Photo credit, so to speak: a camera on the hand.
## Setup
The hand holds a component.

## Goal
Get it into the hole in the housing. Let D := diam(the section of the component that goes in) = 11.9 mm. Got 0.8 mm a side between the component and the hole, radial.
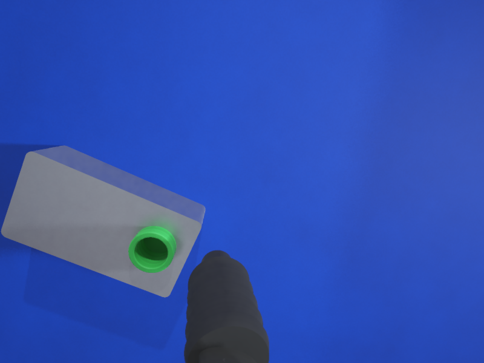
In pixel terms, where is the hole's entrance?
x=150, y=253
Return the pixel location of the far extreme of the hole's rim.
x=146, y=267
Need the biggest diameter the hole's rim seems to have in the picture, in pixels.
34 px
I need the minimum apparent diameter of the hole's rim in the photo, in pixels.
30 px
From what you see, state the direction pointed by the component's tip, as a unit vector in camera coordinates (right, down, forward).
[-0.15, -0.22, 0.96]
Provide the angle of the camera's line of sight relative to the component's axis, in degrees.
29 degrees
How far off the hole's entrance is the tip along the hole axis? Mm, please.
9.5 mm
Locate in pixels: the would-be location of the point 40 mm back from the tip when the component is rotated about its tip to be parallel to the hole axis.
x=210, y=343
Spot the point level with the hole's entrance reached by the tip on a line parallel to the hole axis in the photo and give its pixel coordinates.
x=217, y=252
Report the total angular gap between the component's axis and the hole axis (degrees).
6 degrees
